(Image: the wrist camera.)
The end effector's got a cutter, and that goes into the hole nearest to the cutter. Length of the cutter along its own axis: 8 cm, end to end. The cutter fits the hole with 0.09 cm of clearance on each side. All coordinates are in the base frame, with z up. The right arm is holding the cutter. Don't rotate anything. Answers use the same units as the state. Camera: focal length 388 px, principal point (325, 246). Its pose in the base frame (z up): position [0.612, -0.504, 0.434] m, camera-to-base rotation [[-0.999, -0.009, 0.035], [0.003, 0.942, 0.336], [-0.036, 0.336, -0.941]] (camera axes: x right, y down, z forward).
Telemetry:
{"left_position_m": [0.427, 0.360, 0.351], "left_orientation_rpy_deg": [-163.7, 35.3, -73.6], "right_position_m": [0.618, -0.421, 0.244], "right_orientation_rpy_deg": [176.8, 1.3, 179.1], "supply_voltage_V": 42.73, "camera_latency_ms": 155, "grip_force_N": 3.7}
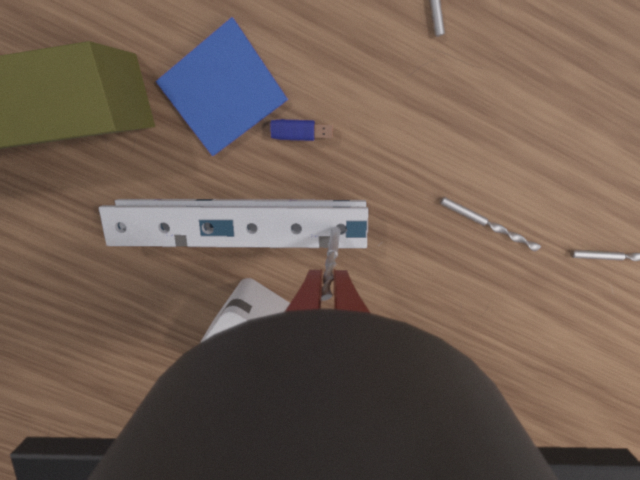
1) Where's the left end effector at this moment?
[0.427, 0.360, 0.351]
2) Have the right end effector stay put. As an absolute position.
[0.618, -0.421, 0.244]
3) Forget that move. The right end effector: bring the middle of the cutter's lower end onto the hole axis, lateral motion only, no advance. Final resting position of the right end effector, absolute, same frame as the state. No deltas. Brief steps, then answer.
Now at [0.618, -0.421, 0.244]
Move by [-0.003, 0.000, 0.000]
x: 0.618 - 0.003 = 0.615
y: -0.421 + 0.000 = -0.421
z: 0.244 + 0.000 = 0.244
Answer: [0.615, -0.421, 0.244]
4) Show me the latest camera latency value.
155 ms
